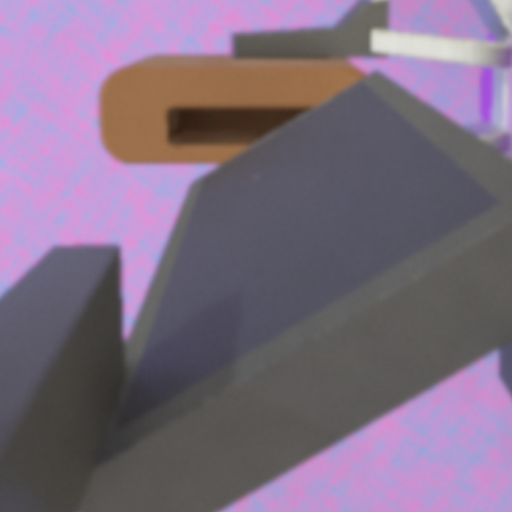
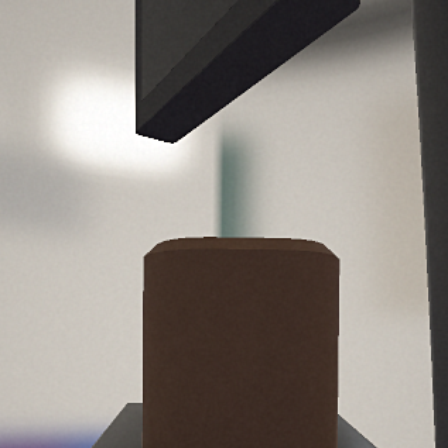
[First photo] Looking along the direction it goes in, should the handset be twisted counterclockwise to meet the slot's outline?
No.

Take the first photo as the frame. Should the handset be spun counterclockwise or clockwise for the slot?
Clockwise

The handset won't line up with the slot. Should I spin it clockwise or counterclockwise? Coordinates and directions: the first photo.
Spin it 31.4° clockwise.

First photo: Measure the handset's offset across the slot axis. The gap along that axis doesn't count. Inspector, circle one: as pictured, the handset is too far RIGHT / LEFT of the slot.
Right

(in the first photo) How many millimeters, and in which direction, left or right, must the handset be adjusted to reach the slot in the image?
7 mm, left

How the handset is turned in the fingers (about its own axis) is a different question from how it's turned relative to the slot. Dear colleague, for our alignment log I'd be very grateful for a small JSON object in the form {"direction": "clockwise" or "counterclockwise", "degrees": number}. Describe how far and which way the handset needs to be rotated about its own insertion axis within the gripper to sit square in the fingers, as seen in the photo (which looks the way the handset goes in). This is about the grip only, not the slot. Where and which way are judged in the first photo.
{"direction": "clockwise", "degrees": 31.4}
